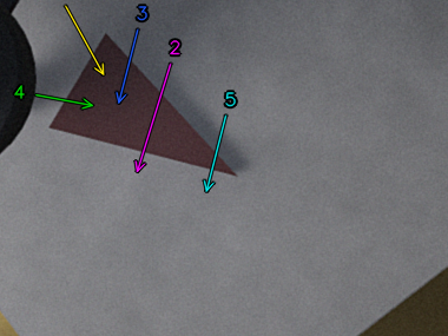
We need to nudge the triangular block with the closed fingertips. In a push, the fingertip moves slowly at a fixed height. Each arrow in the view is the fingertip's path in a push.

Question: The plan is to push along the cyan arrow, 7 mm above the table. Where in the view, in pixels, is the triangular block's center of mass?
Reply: (131, 112)

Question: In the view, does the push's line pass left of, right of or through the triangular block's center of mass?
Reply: Right of it

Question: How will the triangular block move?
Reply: It slides, and turns clockwise by about 25° (seen from above).
